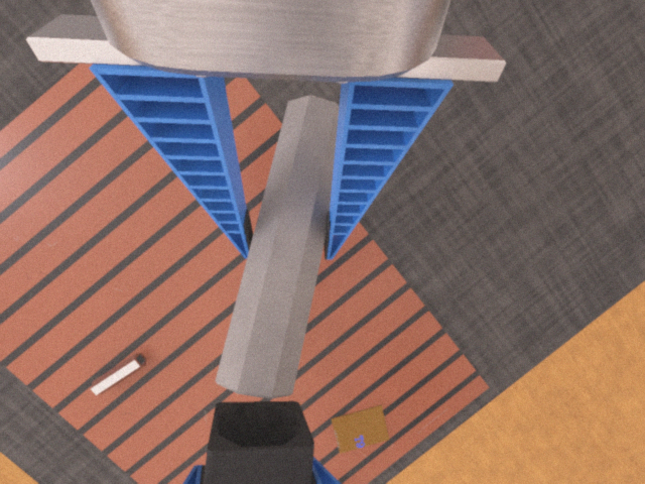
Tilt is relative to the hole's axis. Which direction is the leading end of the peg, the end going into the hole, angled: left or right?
left

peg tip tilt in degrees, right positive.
-8

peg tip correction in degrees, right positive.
8

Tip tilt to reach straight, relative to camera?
7° away from the camera.

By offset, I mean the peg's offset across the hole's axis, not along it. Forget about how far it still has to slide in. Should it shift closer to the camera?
Yes

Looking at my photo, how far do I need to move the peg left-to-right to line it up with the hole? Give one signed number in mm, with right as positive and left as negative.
+4.6 mm

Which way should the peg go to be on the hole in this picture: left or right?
right
